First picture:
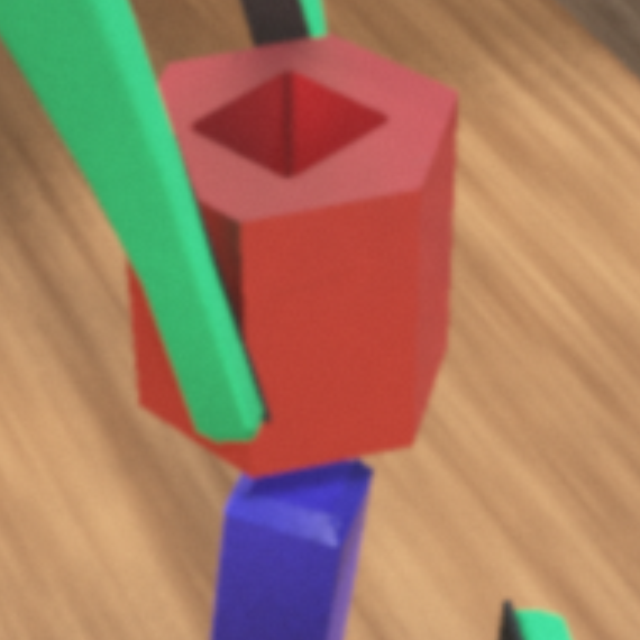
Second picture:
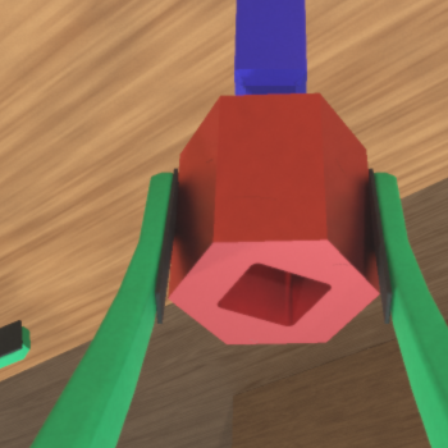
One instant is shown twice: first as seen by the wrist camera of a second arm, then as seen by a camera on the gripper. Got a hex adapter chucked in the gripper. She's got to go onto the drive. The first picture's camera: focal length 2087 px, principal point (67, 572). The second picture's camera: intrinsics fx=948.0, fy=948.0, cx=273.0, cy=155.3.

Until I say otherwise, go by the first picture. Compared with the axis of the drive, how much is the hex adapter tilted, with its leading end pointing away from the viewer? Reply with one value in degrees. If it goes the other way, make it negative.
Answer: -2
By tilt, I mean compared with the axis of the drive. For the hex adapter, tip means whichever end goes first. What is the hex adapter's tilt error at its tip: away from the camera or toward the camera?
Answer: The tip is off by 2° toward the camera.
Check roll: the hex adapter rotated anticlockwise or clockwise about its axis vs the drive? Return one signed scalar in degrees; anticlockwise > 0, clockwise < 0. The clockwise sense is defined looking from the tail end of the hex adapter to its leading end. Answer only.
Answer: -28
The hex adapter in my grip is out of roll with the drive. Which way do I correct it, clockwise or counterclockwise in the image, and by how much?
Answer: Counterclockwise, by 28°.
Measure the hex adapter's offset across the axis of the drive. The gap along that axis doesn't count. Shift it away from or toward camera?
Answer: Toward
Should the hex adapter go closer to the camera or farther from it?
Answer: Closer
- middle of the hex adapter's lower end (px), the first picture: (294, 377)
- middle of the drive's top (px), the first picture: (302, 476)
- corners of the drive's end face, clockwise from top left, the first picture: (268, 430), (365, 457), (337, 523), (237, 495)
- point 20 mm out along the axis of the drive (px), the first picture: (324, 324)
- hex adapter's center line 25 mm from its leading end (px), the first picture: (289, 160)
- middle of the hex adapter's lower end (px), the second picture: (272, 150)
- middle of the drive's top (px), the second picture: (270, 101)
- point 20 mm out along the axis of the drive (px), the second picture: (270, 197)
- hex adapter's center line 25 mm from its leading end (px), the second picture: (273, 274)
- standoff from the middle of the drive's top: 12.2 mm
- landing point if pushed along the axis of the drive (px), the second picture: (273, 93)
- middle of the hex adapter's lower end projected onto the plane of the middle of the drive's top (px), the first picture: (282, 467)
